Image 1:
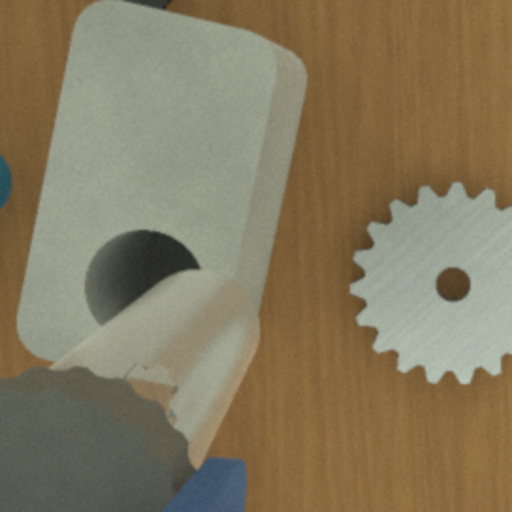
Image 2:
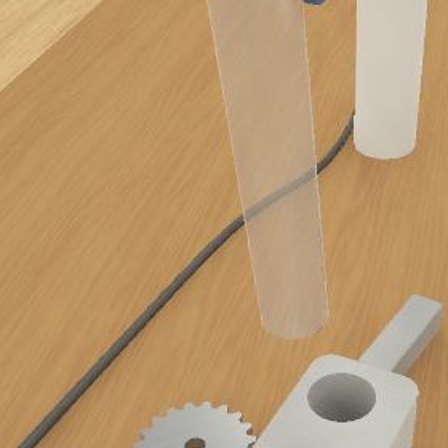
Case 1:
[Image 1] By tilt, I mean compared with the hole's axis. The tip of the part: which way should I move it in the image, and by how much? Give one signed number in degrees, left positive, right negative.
-4°

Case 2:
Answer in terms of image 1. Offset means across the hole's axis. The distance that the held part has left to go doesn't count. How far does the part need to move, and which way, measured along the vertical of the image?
4.1 mm toward the top

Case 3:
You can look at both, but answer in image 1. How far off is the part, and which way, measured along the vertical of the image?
4.1 mm toward the bottom

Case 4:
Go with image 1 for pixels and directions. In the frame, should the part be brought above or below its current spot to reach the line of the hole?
Above

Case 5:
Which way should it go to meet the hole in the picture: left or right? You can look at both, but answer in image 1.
Left
